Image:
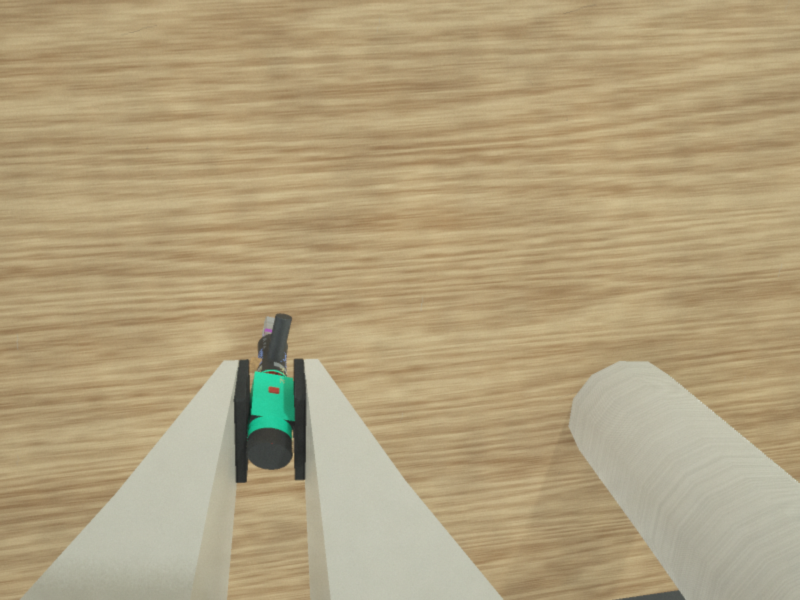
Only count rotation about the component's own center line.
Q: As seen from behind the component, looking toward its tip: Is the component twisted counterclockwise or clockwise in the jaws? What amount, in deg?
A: clockwise, 12°
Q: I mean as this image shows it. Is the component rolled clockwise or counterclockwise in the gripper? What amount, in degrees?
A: clockwise, 12°
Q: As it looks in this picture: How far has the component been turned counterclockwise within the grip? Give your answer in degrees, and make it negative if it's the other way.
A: -12
